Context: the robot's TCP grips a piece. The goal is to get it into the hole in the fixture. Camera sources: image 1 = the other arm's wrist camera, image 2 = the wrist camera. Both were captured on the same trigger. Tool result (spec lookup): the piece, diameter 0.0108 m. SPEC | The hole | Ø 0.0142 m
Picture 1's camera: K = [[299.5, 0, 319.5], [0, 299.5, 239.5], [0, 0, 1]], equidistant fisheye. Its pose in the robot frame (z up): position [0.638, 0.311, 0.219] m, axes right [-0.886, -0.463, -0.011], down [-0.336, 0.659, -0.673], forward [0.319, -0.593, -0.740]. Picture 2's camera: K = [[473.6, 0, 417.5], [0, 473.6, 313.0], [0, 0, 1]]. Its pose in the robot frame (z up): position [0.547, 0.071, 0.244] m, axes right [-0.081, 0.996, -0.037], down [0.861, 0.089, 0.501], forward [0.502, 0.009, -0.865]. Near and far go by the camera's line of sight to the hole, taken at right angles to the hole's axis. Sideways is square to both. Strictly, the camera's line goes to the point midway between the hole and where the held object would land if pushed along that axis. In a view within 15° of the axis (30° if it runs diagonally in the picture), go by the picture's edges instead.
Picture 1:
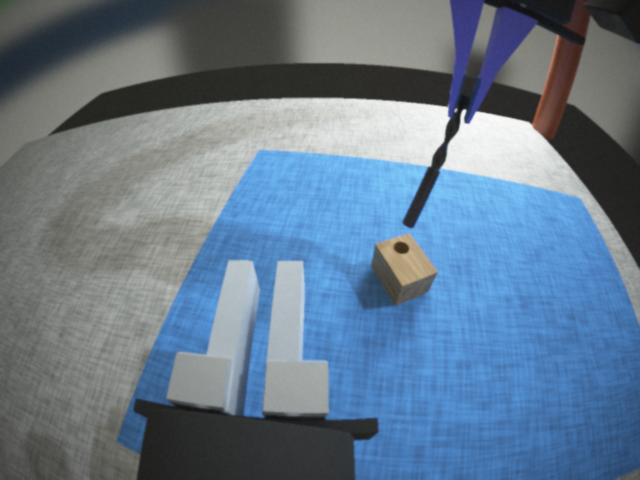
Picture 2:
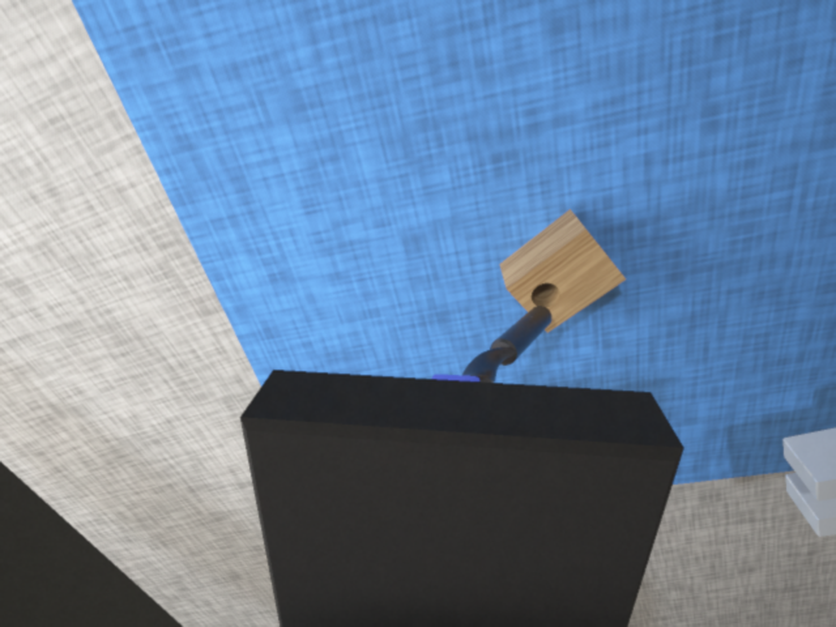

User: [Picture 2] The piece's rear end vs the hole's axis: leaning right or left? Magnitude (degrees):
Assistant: 20° left
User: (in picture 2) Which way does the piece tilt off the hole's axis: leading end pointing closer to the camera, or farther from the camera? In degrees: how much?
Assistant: 23° farther
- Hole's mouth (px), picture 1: (401, 247)
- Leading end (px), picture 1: (407, 225)
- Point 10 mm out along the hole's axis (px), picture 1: (403, 239)
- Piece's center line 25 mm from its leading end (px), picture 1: (420, 198)
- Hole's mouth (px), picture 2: (545, 295)
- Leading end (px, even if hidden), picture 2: (541, 316)
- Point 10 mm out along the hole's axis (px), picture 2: (549, 305)
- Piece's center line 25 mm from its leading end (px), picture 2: (524, 332)
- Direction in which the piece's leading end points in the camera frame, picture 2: [0.50, -0.27, 0.82]
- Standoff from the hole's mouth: 20.8 mm
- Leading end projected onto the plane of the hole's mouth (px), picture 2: (533, 295)
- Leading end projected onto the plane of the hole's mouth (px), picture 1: (402, 242)
